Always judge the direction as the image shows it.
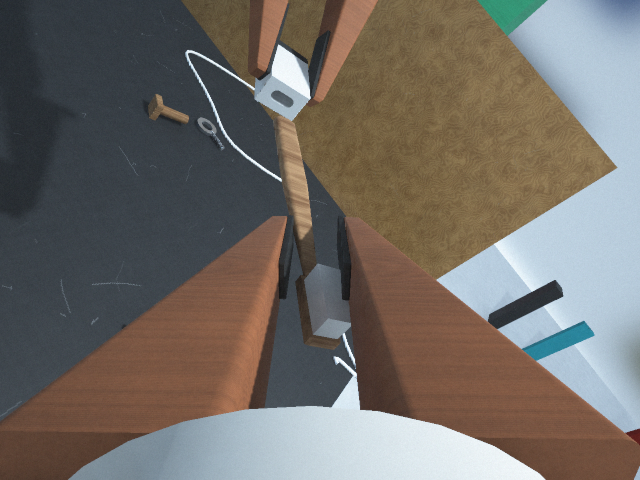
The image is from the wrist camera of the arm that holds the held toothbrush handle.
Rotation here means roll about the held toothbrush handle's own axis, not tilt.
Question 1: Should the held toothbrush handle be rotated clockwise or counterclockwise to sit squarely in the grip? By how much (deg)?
counterclockwise, 30 degrees

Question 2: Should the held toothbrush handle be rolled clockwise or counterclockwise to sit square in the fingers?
counterclockwise
